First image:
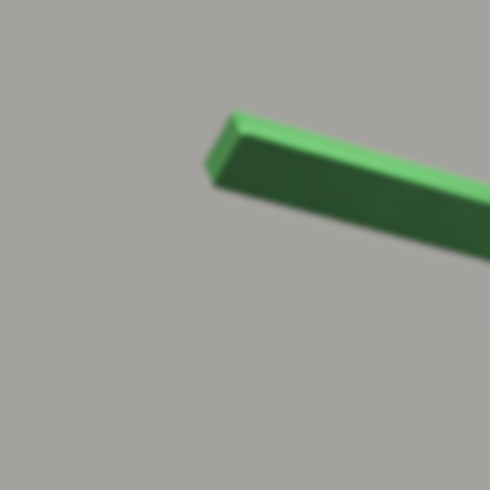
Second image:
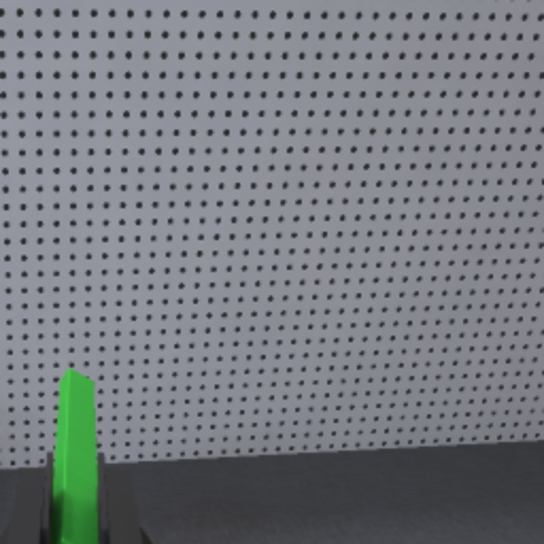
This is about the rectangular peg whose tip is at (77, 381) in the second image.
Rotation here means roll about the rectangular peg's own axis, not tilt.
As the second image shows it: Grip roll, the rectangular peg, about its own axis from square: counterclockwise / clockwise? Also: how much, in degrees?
Clockwise, 30 degrees
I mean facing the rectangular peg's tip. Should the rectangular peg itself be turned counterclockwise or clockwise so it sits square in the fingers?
Clockwise
